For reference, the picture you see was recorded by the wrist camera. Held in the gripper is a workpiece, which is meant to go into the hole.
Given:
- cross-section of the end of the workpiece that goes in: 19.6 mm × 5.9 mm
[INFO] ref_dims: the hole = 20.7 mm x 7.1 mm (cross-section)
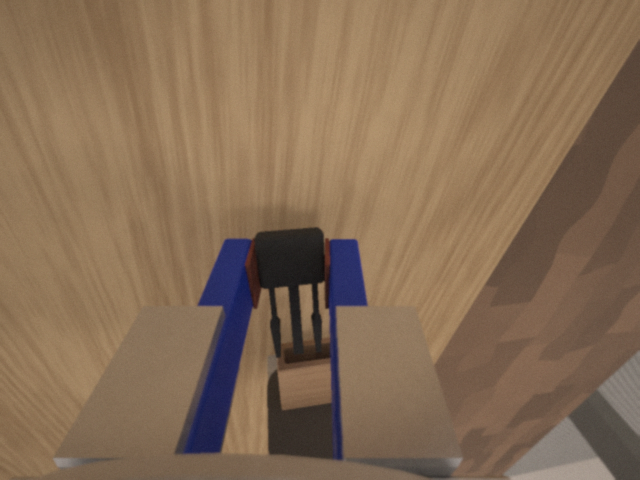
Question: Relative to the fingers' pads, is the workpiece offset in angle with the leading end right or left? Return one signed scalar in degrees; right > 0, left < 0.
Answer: 3
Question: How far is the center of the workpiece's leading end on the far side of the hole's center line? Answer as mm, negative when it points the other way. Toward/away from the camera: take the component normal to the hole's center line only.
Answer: -0.6
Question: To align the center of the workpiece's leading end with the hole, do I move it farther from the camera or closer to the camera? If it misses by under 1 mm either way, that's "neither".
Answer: neither
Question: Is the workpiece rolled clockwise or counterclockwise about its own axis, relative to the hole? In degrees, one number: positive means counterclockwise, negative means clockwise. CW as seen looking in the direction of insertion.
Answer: -1
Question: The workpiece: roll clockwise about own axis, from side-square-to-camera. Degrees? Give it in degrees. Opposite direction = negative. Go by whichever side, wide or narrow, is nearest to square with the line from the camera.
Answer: -1
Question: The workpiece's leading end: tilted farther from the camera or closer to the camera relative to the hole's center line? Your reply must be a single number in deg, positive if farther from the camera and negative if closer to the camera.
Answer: -19
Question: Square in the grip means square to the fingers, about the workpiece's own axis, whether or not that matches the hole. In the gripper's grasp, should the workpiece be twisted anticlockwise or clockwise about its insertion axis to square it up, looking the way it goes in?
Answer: Clockwise
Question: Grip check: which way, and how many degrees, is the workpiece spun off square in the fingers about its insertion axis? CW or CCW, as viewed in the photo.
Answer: CCW 8°
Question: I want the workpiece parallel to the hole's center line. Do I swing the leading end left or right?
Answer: Left
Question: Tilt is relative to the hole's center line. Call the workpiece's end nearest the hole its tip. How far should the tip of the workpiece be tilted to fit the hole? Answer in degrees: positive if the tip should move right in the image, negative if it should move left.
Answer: -3°
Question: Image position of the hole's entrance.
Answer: [309, 352]
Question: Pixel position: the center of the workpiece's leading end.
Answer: [298, 350]
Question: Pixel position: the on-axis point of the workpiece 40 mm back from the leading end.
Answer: [290, 255]
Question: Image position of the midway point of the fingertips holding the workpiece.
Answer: [292, 260]
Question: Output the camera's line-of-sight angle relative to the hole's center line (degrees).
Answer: 32°
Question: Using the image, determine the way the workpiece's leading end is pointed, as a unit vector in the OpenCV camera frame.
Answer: [0.04, 0.95, 0.31]
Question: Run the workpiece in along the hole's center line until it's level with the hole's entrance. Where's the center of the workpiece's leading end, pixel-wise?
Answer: [298, 354]
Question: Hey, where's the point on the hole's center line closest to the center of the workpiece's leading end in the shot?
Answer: [309, 348]
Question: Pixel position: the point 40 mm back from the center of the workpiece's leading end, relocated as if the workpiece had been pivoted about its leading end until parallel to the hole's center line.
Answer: [296, 276]
